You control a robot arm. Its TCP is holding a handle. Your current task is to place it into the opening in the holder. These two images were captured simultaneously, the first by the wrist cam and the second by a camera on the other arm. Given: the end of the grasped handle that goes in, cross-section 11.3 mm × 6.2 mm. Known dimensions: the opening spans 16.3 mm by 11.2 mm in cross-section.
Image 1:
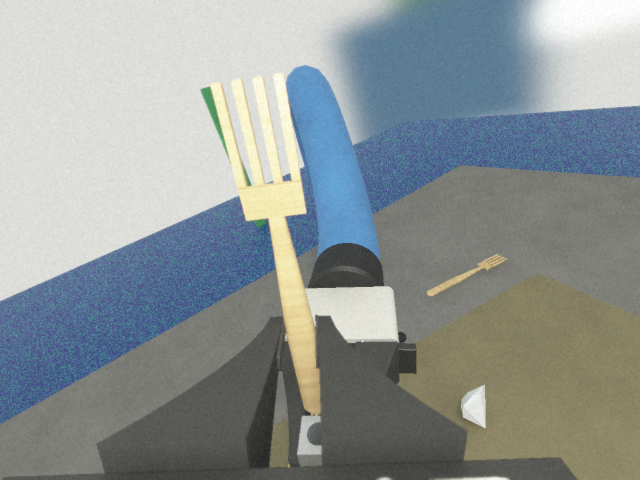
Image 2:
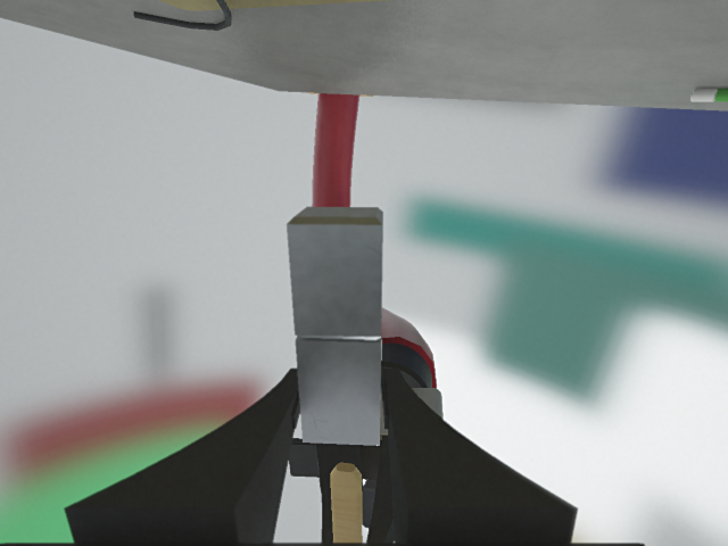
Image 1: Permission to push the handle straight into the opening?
No. Twist the handle 5° clockwise, as seen from its back end. Then guide it straight in.
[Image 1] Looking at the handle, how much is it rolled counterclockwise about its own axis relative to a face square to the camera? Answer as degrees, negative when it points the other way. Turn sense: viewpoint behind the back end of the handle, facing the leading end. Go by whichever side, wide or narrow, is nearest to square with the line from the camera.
-11
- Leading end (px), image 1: (317, 409)
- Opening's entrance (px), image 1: (323, 433)
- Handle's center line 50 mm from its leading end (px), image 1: (300, 327)
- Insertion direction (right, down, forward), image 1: [0.13, 0.87, 0.48]
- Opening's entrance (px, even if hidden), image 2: (344, 423)
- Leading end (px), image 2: (345, 467)
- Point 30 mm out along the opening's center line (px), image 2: (346, 491)
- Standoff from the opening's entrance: 20.1 mm
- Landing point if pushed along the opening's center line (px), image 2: (344, 421)
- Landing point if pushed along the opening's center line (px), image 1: (323, 435)
